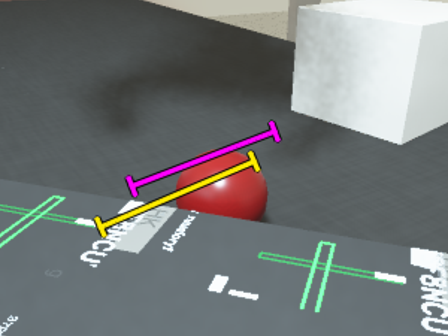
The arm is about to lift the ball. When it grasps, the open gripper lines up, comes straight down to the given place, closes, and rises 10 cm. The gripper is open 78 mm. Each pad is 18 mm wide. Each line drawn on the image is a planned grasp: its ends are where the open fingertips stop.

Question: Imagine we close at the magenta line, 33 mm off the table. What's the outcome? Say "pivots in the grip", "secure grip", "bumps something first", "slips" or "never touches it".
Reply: slips
